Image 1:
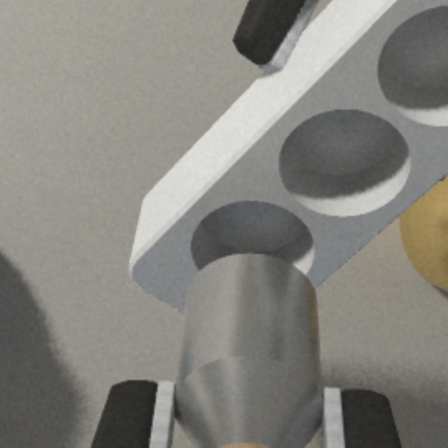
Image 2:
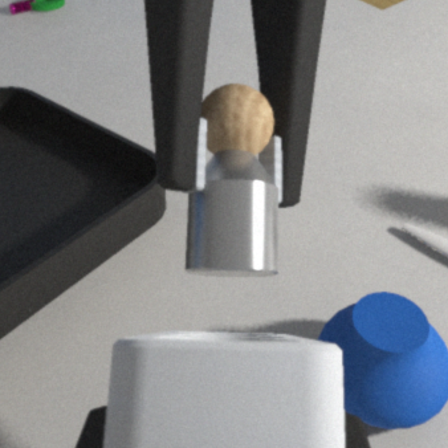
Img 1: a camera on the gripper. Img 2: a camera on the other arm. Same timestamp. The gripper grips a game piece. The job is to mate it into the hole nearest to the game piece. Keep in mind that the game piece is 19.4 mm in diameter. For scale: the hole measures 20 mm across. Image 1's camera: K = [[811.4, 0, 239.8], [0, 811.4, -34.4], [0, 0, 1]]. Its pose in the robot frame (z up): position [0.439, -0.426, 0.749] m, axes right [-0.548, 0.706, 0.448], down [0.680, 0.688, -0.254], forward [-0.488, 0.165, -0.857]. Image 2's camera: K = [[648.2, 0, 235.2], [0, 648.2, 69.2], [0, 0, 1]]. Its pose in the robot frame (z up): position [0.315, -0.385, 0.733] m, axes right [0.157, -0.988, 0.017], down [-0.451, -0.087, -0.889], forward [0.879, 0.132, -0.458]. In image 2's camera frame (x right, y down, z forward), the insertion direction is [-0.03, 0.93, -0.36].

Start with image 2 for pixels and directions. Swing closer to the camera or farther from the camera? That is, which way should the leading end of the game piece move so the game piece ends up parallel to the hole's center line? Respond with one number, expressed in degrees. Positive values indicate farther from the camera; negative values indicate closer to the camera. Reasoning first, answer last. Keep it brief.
Leading end at (231, 274)
30 mm back along its center line: (234, 133)
If it were straight, that would be at (235, 133)
The difference has a component of 0.1 px farther from the camera
At about 1.22 px/mm, that's 0.1 / 1.22 = 0.1 mm
Its rear end leans asin(0.1 / 30) = 0° that way
Answer: 0
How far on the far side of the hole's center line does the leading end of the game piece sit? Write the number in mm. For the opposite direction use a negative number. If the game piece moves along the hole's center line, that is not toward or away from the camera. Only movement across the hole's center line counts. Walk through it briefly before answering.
Image 2: leading end at (231, 274), hole at (227, 333)
Image 1: leading end at (251, 300), hole at (252, 250)
Let g be the gap along the axis, d the offset away from image 2's camera, and s the offset to the right in image 2
s ≈ 0.5 mm
In image 2 it looks 11.4 mm out along the axis: 1.0 g + 0.01 d = 11.4
In image 1 it looks 0.1 mm across the axis (right is positive): -0.61 d - 0.79 s = 0.1
Solving: g = 11.4 mm, d = -0.8 mm
Answer: -0.8
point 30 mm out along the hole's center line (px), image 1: (246, 421)
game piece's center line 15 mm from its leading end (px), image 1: (249, 391)
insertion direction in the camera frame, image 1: [0.04, -0.41, 0.91]
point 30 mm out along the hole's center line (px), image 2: (231, 185)
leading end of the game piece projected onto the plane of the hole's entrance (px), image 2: (230, 333)
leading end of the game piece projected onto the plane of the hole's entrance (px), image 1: (253, 245)
